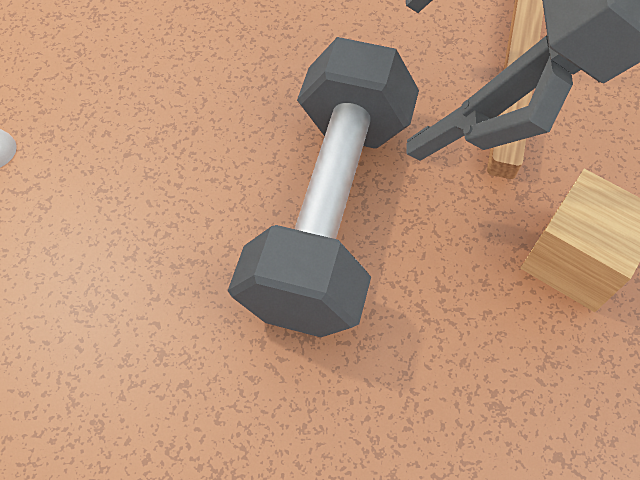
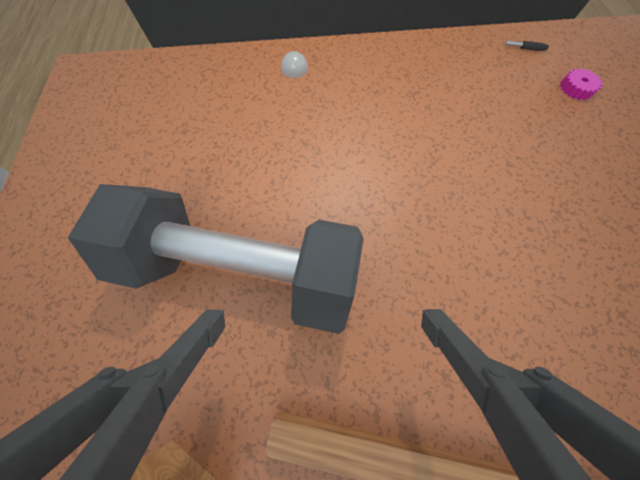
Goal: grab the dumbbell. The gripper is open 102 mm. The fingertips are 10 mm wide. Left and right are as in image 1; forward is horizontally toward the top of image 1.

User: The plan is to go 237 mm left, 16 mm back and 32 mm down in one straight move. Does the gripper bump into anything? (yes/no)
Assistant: no
